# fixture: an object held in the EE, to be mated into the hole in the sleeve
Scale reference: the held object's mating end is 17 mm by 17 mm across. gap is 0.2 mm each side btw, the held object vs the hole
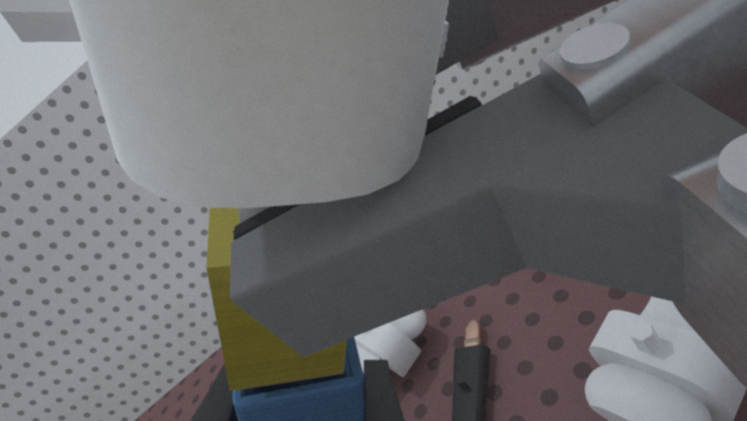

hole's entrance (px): [294, 340]
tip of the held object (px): [283, 337]
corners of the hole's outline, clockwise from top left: [243, 311], [335, 296], [352, 374], [243, 394]
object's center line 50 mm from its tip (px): [268, 36]
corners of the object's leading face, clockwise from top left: [233, 304], [324, 293], [340, 373], [233, 390]
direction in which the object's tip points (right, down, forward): [-0.07, 0.78, 0.62]
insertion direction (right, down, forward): [0.01, 0.83, 0.56]
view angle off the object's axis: 35.1°
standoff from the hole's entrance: 3.9 mm
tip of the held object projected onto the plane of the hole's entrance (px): [285, 352]
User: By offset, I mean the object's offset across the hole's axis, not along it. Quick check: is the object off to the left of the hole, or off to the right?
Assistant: It's off to the left.
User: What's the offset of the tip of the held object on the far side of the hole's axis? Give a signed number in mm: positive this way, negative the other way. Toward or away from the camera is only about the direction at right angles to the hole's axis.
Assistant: -2.1
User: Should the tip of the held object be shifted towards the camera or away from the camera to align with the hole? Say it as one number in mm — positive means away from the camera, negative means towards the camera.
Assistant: 2.1
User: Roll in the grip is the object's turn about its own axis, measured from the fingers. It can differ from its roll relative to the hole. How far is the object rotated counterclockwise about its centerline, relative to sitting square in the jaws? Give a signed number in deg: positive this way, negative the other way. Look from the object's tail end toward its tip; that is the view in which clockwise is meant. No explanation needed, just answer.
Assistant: 0.6
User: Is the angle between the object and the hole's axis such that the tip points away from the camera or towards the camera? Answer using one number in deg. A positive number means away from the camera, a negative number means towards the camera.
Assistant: 4.8
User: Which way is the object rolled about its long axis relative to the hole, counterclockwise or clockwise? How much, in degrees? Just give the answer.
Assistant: counterclockwise, 0.6°
